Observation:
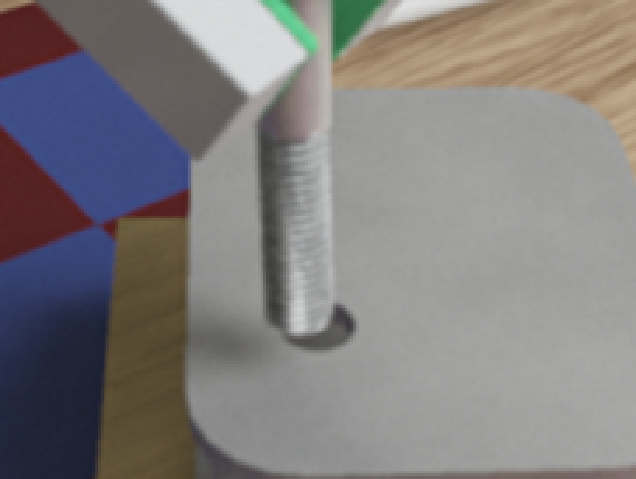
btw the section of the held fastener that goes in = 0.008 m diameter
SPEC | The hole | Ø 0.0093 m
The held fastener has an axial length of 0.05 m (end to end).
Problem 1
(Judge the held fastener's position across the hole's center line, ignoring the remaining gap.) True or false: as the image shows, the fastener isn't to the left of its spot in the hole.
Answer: False
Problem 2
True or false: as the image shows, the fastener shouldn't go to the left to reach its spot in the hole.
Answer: True
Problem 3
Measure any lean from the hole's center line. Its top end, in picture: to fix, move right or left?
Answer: right
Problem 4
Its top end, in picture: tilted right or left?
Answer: left
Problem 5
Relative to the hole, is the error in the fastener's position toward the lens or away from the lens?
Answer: Toward the lens
